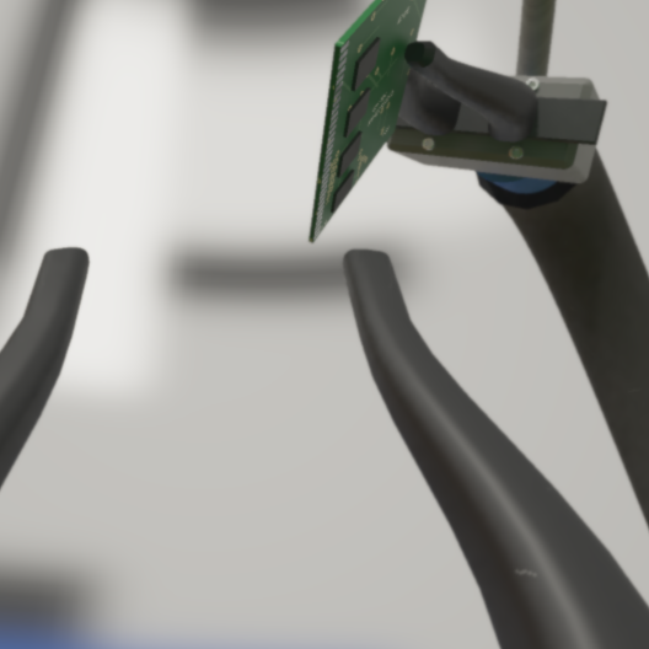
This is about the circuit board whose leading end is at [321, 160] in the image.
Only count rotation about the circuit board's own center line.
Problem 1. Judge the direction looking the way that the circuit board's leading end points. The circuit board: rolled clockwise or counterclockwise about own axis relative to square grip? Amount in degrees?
17° counterclockwise
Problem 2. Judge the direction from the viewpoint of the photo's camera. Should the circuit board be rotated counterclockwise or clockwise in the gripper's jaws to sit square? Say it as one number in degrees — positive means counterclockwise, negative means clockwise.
17
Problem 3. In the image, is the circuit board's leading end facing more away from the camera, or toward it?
toward
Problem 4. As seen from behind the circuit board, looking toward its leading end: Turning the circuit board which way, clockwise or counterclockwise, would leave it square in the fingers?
clockwise
